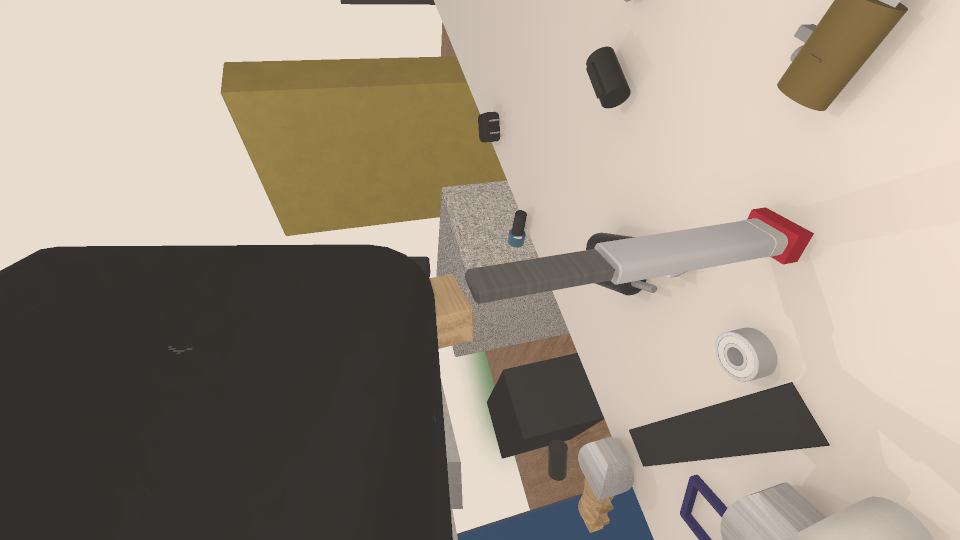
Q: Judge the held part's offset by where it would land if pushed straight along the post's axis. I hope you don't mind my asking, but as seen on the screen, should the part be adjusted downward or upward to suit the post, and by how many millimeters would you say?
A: Upward, 5.6 mm
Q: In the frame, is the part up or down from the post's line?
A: It's down from the line in the frame.
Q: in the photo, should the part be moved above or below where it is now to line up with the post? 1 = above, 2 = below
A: 1
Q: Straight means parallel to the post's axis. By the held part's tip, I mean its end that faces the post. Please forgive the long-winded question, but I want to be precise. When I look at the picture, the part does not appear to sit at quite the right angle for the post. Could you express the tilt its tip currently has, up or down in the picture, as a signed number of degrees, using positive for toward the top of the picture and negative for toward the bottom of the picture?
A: +1.9°
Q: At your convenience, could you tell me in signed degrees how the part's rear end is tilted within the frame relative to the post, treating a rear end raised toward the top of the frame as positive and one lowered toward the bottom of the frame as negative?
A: -1.9°
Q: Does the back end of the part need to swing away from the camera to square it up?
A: Yes
